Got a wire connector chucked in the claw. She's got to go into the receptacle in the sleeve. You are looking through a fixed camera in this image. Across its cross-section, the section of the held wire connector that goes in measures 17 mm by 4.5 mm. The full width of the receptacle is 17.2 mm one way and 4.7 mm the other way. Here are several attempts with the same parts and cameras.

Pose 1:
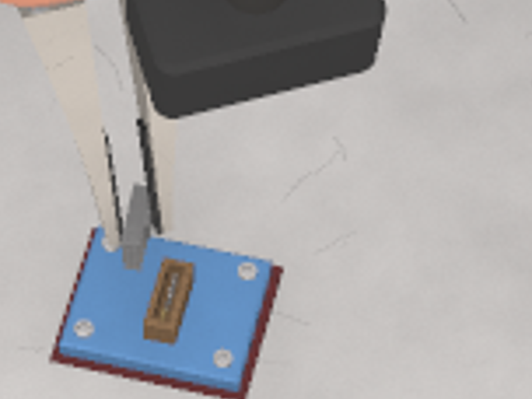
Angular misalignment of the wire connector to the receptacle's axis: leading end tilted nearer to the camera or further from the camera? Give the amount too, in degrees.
0.0°
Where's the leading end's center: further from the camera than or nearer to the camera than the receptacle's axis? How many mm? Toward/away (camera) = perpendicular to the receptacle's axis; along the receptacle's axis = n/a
14.4 mm further
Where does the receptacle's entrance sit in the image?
(168, 292)
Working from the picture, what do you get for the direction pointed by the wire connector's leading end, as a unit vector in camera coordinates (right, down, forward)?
[-0.03, 0.48, 0.88]

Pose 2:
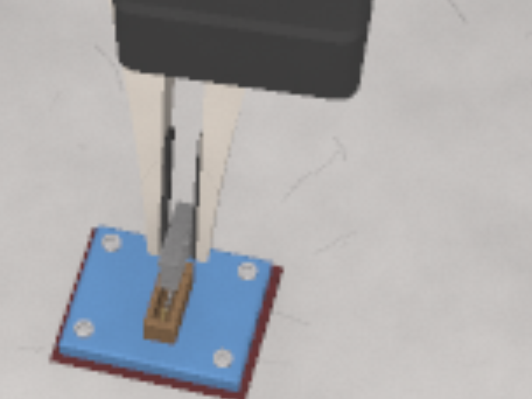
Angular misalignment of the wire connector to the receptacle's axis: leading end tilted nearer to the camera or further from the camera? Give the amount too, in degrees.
0.7° further
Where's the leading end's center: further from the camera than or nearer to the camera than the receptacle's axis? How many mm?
1.1 mm nearer
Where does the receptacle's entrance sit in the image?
(168, 292)
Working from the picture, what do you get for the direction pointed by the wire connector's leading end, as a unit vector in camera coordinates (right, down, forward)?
[-0.06, 0.47, 0.88]

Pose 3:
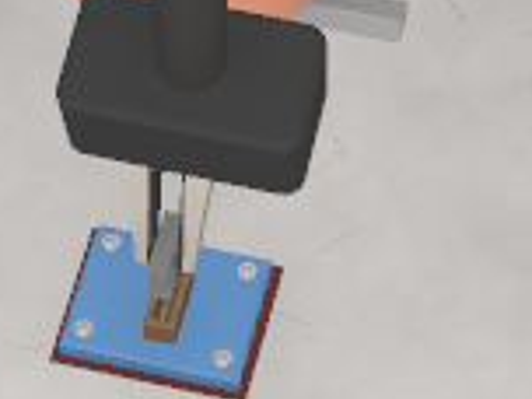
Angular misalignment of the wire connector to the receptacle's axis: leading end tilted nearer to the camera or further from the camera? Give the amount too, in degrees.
0.0°
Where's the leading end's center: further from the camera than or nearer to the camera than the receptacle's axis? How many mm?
0.0 mm
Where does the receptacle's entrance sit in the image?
(168, 292)
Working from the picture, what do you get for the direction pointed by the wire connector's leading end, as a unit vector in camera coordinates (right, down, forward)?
[-0.03, 0.48, 0.88]
